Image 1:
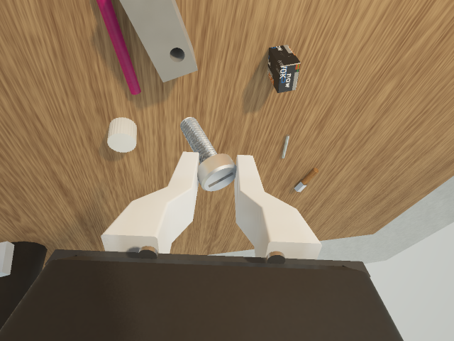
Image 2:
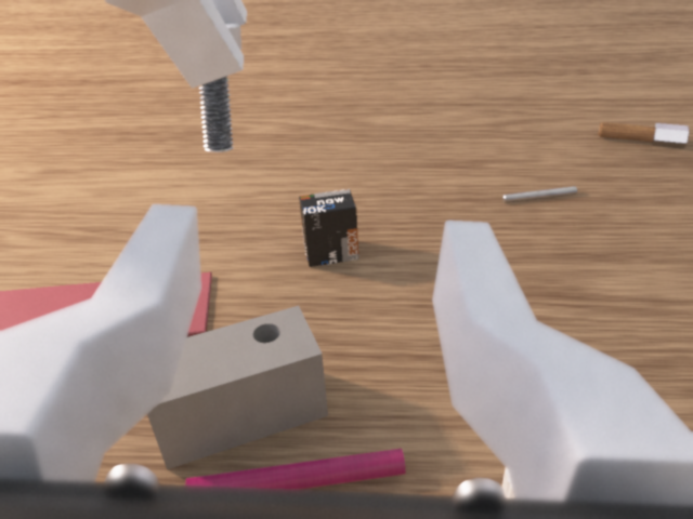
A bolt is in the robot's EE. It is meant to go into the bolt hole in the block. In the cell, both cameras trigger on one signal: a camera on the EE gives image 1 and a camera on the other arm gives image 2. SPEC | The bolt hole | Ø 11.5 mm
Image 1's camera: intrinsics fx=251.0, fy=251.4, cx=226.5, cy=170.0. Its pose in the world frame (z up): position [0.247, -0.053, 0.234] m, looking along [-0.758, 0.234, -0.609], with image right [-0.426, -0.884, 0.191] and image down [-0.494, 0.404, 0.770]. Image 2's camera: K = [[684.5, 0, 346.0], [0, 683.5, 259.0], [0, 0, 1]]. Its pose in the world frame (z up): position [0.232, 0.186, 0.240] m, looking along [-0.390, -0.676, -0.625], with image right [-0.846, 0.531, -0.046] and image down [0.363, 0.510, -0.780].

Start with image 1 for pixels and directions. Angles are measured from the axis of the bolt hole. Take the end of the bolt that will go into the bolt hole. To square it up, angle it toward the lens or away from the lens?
Away from the lens

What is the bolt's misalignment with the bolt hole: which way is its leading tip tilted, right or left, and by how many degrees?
Left, 16.2 degrees

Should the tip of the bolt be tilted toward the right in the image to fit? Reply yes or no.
yes

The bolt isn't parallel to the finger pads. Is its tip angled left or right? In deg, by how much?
28.3° left

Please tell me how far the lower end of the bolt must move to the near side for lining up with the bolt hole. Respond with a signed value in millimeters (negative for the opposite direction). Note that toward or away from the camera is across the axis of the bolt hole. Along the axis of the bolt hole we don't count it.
-5.6

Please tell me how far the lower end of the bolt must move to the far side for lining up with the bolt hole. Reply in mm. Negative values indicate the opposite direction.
5.6
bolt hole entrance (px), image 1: (177, 55)
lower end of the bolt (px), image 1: (188, 123)
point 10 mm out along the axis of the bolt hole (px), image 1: (178, 61)
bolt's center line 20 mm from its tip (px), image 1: (203, 149)
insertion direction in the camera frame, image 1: [-0.19, -0.77, 0.61]
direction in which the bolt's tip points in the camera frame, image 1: [-0.46, -0.74, 0.49]
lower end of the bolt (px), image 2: (219, 149)
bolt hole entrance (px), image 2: (266, 333)
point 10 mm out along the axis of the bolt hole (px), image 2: (263, 315)
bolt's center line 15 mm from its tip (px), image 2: (215, 104)
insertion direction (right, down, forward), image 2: [0.05, 0.78, 0.62]
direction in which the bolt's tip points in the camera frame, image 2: [0.00, 0.93, 0.38]
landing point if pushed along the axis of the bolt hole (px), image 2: (253, 333)
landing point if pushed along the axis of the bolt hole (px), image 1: (177, 47)

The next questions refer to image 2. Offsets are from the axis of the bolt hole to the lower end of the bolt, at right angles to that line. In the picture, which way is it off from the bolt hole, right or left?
left

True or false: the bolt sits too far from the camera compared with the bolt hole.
True

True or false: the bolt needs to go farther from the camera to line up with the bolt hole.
False
